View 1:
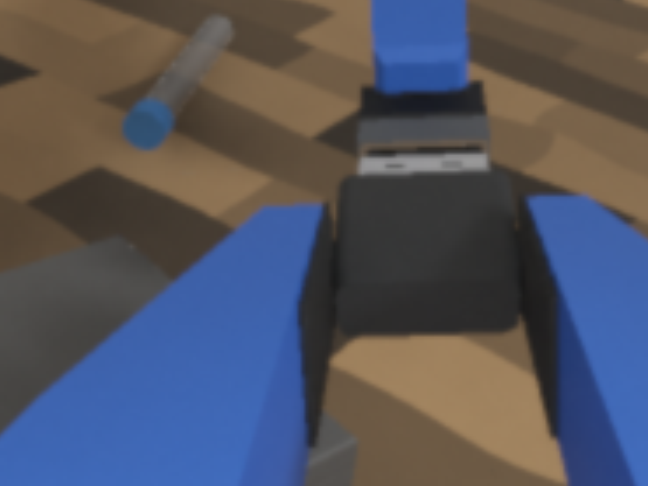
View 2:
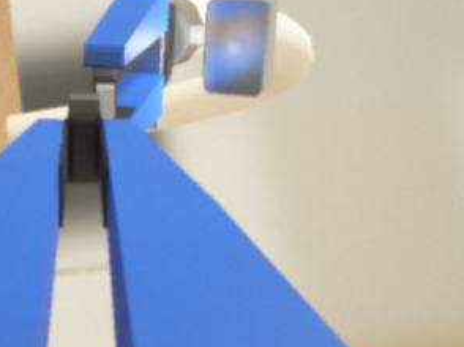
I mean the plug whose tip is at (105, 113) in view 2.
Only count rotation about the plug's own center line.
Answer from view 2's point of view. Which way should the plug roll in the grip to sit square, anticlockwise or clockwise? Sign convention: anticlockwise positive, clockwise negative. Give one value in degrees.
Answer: 0
